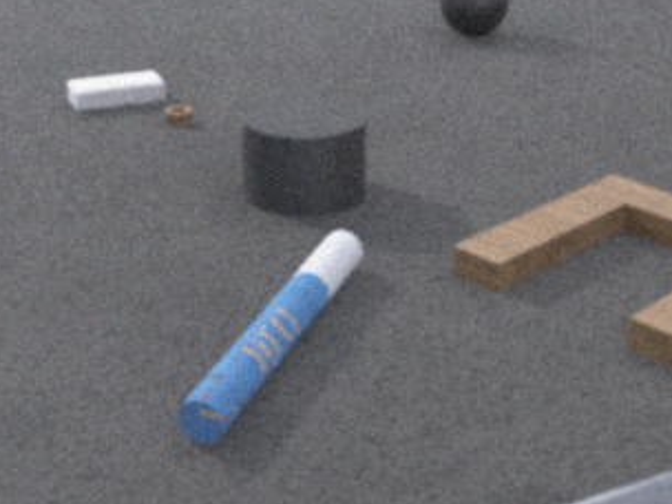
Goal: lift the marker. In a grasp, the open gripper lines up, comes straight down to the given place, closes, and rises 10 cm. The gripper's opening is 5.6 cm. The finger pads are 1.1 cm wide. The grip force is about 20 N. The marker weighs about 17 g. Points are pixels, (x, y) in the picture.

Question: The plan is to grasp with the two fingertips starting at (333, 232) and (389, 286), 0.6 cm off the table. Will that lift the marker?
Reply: No.
